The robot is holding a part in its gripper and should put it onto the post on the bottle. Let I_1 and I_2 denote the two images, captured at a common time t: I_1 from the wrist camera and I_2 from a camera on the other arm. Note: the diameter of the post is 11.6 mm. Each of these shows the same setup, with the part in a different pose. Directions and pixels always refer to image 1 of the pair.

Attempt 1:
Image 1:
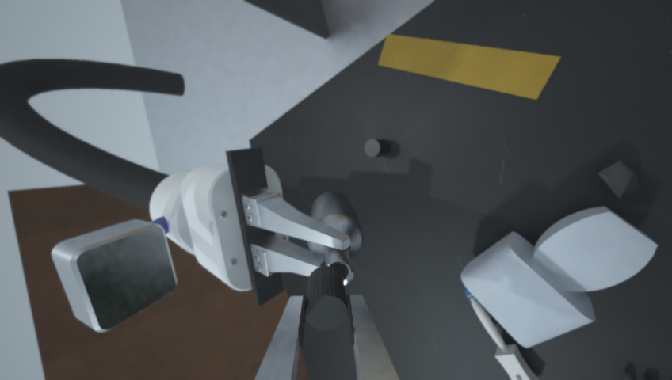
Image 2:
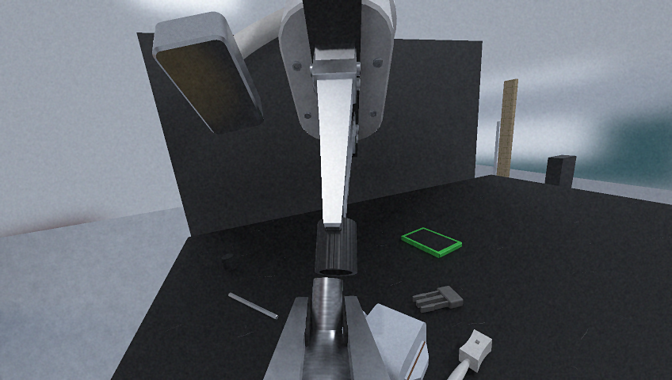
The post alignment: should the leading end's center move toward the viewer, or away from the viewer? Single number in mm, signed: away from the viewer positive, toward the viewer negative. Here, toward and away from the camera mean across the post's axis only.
-3.2
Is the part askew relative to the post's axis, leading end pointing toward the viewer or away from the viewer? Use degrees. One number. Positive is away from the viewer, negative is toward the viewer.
0
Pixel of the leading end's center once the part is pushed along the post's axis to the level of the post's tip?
(326, 278)
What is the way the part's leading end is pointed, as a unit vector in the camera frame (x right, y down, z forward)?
[-0.05, -0.27, 0.96]
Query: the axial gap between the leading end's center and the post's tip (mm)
1.7 mm

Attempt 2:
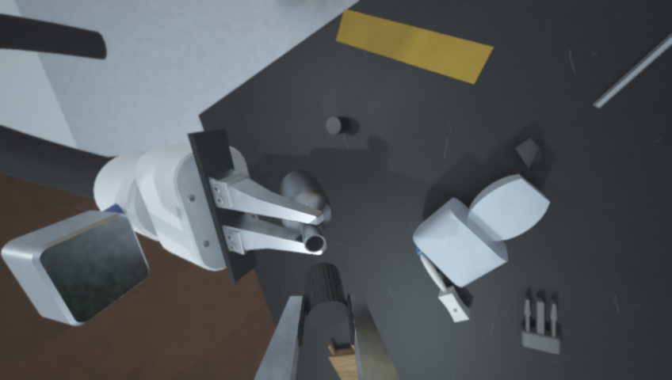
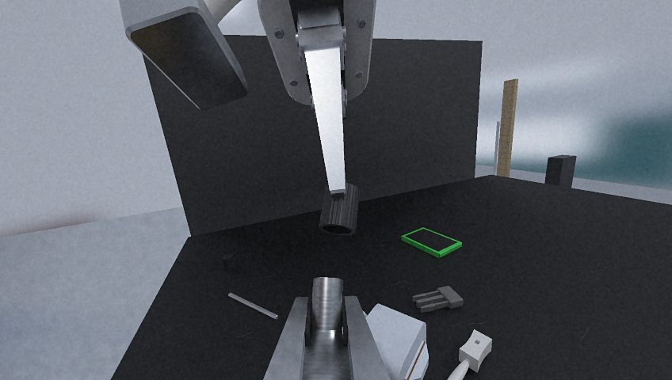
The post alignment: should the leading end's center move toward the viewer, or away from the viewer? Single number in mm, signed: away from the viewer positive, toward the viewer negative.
-3.1
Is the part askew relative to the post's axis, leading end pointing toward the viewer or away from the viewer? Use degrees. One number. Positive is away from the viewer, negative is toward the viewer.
-6
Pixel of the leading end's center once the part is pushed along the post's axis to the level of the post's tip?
(314, 249)
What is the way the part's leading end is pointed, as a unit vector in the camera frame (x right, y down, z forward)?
[-0.18, -0.48, 0.86]
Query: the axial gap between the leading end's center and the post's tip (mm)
20.3 mm
